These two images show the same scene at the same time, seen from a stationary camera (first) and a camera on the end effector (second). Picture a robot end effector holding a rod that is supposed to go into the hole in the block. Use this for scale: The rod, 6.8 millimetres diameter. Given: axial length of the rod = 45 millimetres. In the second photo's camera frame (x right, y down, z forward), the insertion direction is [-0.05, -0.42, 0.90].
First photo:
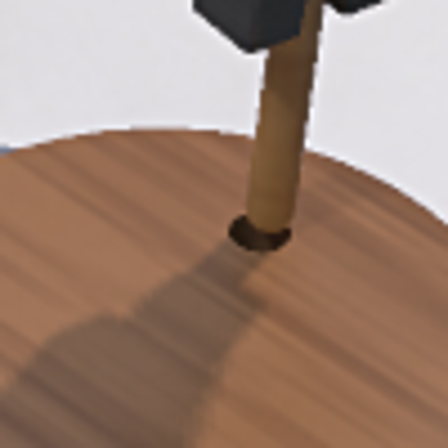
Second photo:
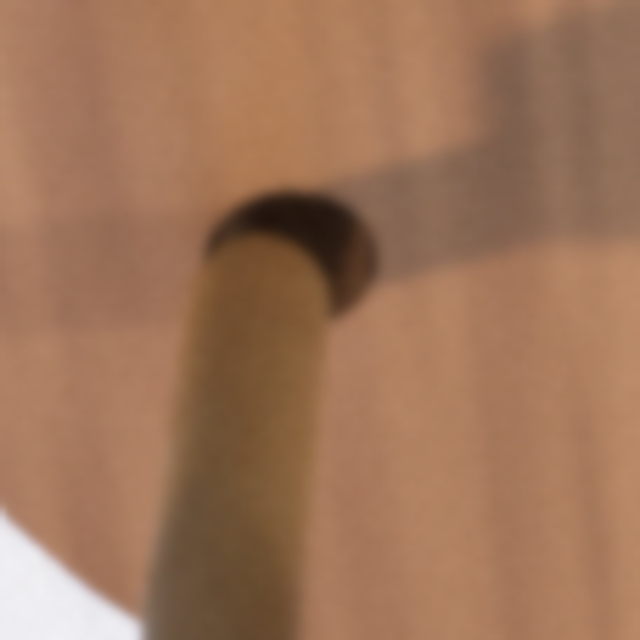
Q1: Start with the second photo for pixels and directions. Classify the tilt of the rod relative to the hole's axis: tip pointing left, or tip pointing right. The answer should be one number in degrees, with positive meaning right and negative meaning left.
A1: 3
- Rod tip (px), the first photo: [267, 227]
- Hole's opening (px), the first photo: [259, 232]
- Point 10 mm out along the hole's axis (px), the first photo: [264, 172]
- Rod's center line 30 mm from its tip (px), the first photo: [294, 40]
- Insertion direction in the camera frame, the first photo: [-0.08, 0.88, 0.46]
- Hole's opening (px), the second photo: [291, 260]
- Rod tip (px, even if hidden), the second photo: [262, 264]
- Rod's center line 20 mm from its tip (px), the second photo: [228, 564]
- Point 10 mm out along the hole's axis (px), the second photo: [289, 401]
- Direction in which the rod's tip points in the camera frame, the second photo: [0.01, -0.42, 0.91]
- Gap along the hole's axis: 0 mm
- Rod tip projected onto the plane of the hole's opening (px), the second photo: [263, 261]
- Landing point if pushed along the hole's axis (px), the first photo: [267, 228]
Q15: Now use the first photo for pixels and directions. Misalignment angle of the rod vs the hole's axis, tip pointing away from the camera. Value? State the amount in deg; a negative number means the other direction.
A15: -2
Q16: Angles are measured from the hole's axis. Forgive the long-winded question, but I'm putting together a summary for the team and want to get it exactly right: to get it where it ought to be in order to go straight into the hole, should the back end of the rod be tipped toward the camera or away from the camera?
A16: Toward
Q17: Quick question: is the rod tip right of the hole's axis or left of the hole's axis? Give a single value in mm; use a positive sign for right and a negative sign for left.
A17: 1
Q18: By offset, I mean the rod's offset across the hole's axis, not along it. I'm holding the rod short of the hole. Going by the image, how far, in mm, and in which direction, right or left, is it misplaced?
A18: 1 mm, right
